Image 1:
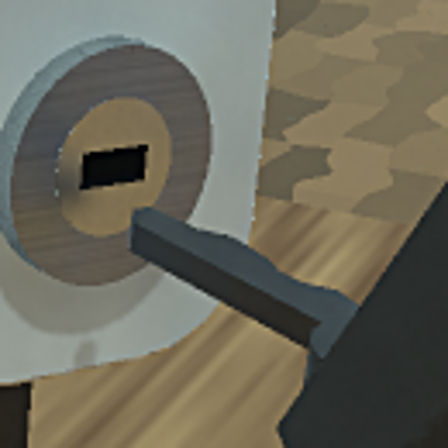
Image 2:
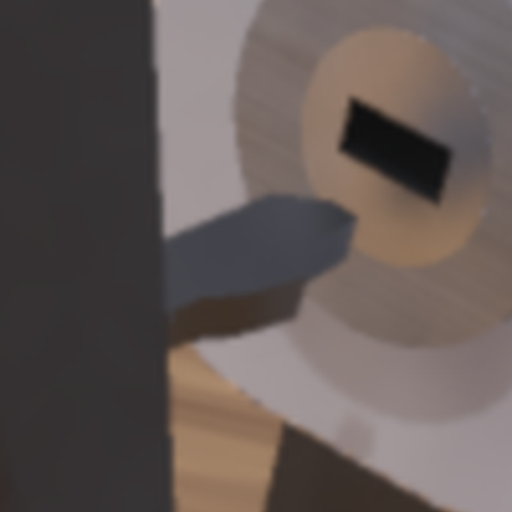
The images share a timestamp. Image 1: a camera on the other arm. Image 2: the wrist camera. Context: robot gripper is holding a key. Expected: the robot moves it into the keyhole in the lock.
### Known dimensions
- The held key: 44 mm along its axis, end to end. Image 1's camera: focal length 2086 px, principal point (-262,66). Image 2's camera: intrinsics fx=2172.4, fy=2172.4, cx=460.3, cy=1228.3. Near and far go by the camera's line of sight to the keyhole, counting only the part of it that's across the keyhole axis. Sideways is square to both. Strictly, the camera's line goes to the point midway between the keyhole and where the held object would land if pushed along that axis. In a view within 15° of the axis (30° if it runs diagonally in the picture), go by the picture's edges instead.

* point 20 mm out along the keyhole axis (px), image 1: (279,244)
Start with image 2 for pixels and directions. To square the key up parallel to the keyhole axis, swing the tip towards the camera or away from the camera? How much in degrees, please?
2° away
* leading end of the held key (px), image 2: (339,229)
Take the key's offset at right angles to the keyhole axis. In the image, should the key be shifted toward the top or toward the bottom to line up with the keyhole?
Toward the top
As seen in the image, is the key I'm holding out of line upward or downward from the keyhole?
downward
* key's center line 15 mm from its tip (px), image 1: (259,285)
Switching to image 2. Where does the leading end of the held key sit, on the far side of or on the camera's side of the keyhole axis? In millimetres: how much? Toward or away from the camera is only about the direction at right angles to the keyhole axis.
3 mm to the far side
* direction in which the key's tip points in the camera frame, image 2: [0.50, -0.55, 0.66]
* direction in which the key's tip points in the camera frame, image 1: [-0.44, -0.26, 0.86]
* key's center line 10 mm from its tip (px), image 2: (235,277)
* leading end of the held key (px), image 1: (139,222)
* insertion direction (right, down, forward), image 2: [0.47, -0.57, 0.67]
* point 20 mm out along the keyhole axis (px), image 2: (194,249)
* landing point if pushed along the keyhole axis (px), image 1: (108,206)
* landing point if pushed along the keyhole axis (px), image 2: (377,210)
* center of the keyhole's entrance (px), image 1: (113,167)
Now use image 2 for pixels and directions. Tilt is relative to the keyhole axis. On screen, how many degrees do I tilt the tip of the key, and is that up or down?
2°, up
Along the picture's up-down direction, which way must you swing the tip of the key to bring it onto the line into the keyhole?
Upward
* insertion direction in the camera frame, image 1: [-0.47, -0.25, 0.84]
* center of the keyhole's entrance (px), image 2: (395,150)
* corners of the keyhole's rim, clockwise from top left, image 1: (82,153), (147,143), (144,180), (79,190)
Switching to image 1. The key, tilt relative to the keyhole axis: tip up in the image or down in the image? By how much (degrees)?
1° up
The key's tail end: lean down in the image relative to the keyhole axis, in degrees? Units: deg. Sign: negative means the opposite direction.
1
